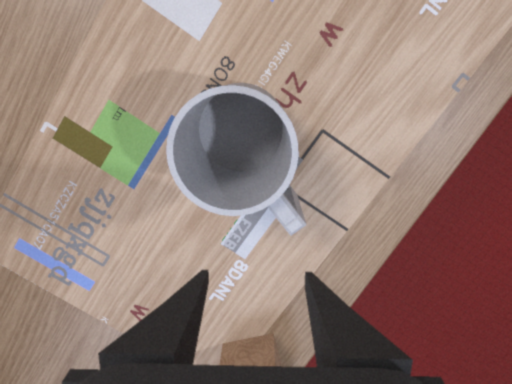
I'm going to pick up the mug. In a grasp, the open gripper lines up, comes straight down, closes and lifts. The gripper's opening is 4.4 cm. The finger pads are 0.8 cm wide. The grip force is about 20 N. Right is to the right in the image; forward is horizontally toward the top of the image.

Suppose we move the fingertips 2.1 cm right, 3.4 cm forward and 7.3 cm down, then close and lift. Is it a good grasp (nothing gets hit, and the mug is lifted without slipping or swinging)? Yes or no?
Yes

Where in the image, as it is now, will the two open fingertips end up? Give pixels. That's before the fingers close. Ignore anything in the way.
(255, 168) and (328, 170)

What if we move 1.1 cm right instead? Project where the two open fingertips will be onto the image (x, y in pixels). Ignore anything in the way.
(231, 276) and (327, 278)

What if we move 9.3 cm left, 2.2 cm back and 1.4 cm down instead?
(31, 301) and (117, 303)

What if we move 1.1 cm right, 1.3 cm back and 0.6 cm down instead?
(233, 294) and (324, 296)

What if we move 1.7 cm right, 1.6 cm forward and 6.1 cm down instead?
(249, 203) and (323, 205)
